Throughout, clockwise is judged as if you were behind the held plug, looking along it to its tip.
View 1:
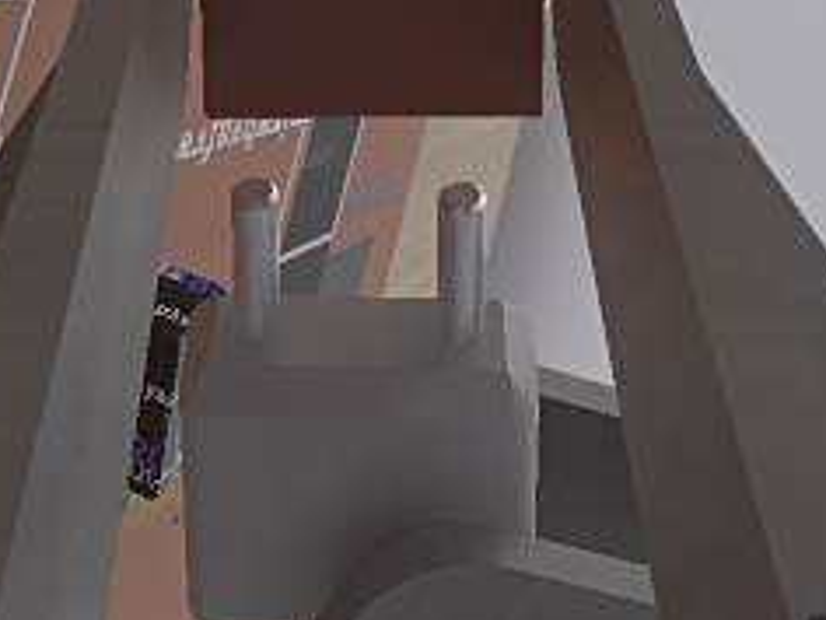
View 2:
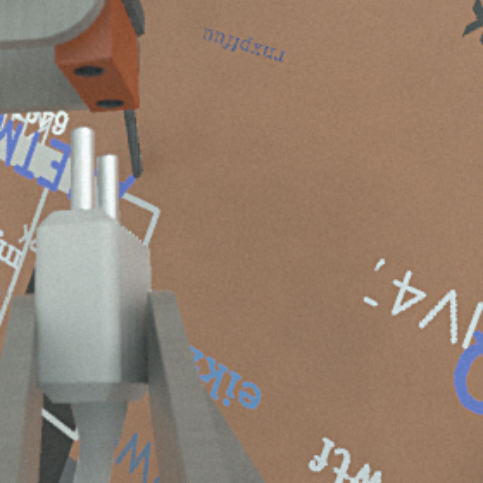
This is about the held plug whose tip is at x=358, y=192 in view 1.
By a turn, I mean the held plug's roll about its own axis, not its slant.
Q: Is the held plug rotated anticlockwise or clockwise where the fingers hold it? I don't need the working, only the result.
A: anticlockwise
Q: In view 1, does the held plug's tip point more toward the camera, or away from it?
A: toward
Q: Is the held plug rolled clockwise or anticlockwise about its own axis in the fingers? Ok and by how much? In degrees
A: anticlockwise, 15°
